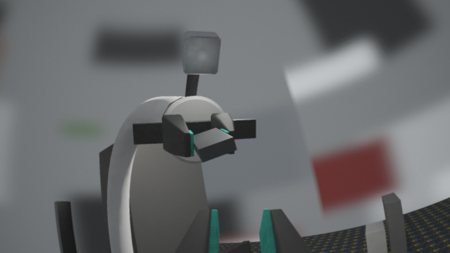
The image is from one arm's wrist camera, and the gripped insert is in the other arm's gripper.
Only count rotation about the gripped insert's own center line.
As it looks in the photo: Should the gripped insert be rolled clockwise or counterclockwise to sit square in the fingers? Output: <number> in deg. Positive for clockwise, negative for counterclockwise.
+16
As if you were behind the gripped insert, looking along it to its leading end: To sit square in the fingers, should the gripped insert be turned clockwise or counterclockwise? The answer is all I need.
counterclockwise
